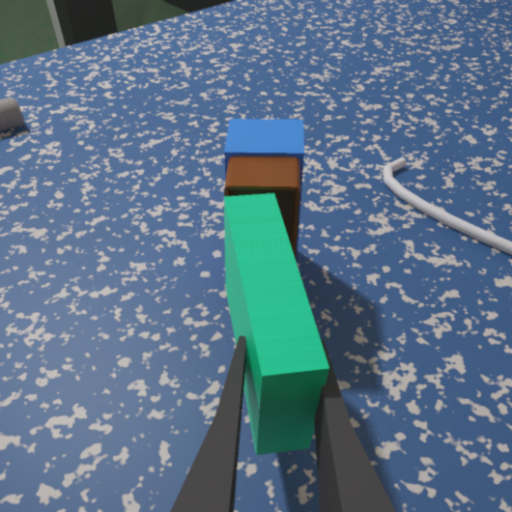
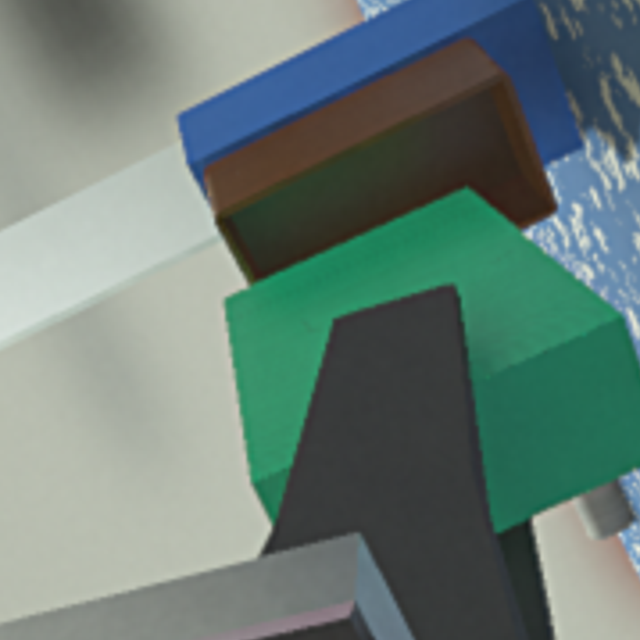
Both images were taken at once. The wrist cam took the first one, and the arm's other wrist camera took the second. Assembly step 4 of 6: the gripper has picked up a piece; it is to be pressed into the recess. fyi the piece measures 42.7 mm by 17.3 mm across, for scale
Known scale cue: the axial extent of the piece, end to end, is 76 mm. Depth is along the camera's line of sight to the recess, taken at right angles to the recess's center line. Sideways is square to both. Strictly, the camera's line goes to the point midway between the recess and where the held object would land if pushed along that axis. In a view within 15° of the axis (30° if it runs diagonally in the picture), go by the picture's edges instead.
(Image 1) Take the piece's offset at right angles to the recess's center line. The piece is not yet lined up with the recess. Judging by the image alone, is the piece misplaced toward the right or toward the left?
Toward the left
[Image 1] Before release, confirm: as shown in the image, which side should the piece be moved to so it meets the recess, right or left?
Right
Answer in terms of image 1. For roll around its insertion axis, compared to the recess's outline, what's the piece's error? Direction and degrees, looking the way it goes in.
Clockwise 2°
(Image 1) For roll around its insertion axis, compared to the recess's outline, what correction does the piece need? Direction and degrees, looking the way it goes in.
Counterclockwise 2°
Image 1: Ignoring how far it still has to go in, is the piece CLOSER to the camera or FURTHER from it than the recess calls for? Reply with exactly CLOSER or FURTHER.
CLOSER
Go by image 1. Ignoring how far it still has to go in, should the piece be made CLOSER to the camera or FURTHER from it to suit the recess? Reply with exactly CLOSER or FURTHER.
FURTHER
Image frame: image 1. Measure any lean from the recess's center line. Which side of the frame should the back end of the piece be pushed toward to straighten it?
Left
